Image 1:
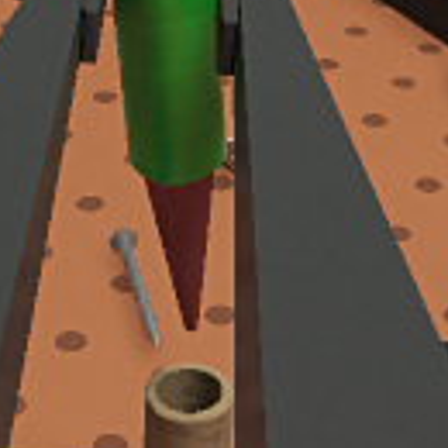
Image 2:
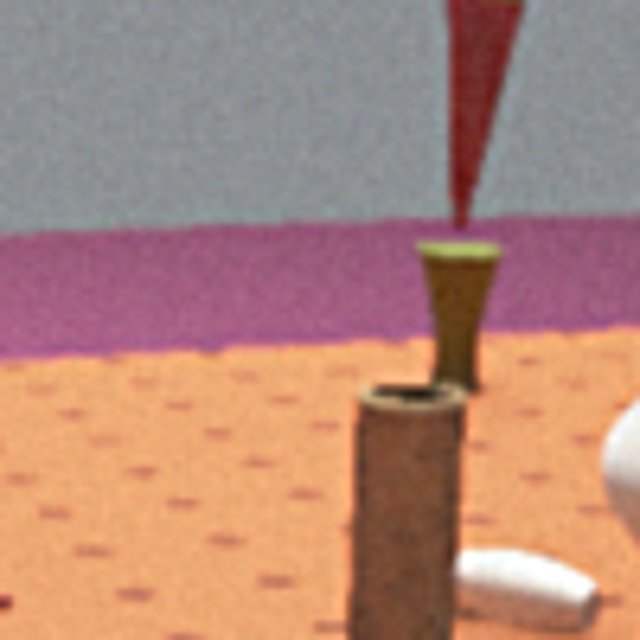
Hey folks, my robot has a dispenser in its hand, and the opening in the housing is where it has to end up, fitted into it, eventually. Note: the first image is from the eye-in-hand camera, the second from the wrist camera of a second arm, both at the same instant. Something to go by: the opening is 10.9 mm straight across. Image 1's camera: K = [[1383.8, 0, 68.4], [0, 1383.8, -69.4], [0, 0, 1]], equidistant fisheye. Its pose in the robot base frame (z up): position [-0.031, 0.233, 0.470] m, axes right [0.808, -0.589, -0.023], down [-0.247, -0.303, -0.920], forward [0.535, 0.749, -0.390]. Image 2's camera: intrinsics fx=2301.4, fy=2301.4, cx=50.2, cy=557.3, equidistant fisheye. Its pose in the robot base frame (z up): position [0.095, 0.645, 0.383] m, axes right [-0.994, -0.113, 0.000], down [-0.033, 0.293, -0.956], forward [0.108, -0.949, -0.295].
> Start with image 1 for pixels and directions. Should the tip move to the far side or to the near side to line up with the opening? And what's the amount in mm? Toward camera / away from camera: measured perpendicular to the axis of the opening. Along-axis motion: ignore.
far side, 8.3 mm
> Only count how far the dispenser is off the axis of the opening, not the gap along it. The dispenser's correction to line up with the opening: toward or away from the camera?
Away
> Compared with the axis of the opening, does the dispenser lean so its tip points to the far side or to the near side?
far side
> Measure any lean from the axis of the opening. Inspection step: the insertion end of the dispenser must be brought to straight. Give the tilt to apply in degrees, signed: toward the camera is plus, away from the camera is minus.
2°
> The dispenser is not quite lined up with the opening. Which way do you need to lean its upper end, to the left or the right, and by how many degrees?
To the right, 5°
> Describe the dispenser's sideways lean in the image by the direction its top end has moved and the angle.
Left, 5°
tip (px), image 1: [191, 327]
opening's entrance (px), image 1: [189, 390]
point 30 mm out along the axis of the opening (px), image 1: [194, 241]
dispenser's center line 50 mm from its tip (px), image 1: [167, 35]
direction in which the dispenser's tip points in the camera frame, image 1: [0.11, 0.90, 0.42]
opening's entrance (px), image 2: [411, 392]
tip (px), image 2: [457, 229]
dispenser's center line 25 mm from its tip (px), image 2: [481, 36]
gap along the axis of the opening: 20.2 mm
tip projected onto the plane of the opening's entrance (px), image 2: [451, 383]
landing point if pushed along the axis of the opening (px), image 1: [187, 425]
